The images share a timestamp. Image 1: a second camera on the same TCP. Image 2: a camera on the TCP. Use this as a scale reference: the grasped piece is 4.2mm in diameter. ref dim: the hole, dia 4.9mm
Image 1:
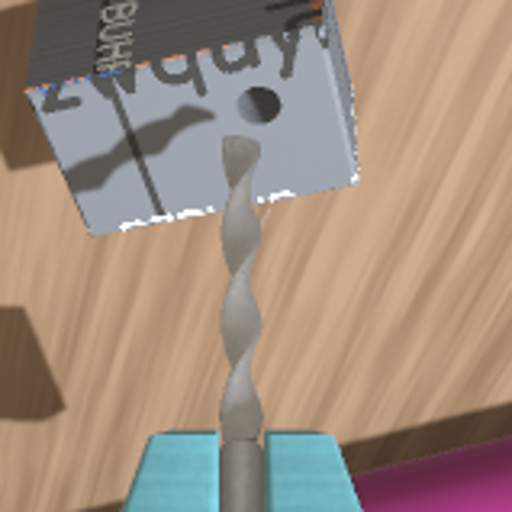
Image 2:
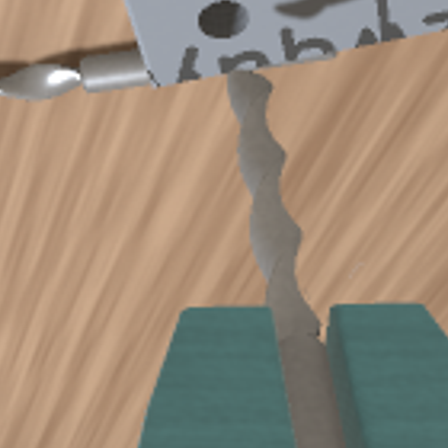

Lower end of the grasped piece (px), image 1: [241, 141]
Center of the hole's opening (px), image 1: [258, 105]
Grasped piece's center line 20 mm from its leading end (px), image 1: [241, 305]
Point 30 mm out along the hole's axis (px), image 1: [258, 301]
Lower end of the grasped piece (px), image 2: [248, 79]
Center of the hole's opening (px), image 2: [223, 19]
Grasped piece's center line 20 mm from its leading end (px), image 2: [272, 216]
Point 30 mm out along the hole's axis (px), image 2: [252, 279]
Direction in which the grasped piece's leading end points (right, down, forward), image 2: [-0.04, -0.68, 0.73]
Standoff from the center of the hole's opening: 7 mm
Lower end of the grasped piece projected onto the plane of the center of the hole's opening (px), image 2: [242, 25]
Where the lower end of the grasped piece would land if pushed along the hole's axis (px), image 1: [242, 100]
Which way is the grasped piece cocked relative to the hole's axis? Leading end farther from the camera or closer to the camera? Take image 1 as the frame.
Closer
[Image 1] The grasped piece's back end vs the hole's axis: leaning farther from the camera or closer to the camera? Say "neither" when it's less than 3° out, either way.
Farther
